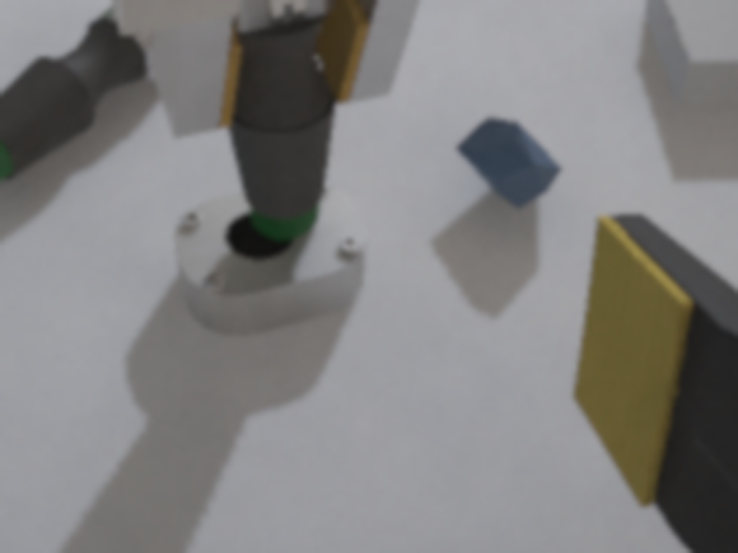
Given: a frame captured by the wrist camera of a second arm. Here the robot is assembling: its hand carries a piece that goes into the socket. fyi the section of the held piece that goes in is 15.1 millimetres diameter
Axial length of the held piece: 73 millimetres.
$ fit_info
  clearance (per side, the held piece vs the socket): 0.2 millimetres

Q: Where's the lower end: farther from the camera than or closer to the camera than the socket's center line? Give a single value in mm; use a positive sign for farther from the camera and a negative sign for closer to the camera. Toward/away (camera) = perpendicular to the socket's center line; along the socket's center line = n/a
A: 5
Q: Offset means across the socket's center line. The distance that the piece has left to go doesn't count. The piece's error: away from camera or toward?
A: Away from the camera.
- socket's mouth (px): (259, 234)
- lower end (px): (285, 215)
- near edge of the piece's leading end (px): (286, 239)
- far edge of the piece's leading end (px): (283, 192)
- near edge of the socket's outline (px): (261, 260)
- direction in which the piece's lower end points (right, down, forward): [0.09, 0.78, 0.62]
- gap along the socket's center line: 1 mm
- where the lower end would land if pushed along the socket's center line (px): (285, 218)
